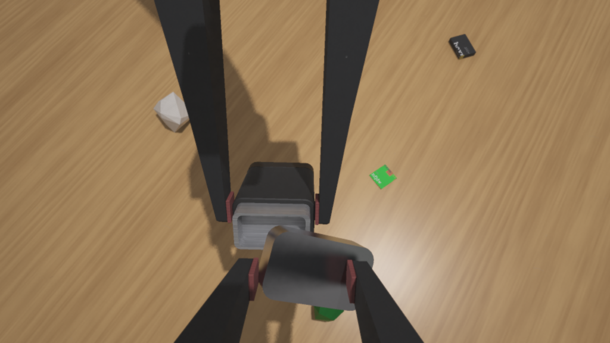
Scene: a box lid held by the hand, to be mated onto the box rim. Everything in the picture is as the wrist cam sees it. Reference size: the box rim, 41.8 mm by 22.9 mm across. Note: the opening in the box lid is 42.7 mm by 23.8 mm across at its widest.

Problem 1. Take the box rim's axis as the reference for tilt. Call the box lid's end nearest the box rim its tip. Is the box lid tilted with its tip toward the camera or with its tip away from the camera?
It's tilted 21° with its tip away from the camera.
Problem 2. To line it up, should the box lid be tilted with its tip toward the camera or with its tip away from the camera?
Tilt it 21° with its tip toward the camera.
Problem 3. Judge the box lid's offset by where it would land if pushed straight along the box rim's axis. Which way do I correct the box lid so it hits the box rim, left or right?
left
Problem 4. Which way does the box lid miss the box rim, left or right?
right
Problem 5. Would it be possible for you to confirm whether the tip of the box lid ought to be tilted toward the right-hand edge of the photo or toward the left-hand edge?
It ought to be tilted toward the right-hand edge.
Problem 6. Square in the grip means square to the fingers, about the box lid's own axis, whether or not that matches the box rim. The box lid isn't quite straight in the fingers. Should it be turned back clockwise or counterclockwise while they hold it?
It should be turned back counterclockwise, 14 degrees.
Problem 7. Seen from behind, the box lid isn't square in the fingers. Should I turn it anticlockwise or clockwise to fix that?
anticlockwise
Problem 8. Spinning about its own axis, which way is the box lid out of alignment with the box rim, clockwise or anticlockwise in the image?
It's out clockwise.
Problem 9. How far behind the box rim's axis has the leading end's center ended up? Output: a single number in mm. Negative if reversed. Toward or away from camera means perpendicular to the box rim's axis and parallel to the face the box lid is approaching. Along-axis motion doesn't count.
-2.2
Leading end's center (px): (310, 262)
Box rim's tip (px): (271, 232)
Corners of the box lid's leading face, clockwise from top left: (270, 222), (362, 242), (347, 299), (253, 285)
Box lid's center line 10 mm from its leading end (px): (317, 269)
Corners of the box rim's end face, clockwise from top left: (231, 213), (310, 214), (309, 250), (234, 249)
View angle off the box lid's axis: 25°
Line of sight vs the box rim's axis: 33°
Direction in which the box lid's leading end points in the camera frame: [-0.29, -0.05, 0.95]
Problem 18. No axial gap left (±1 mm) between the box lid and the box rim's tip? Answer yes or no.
No
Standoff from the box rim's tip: 26.7 mm
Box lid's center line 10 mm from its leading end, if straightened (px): (310, 277)
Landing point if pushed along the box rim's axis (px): (310, 232)
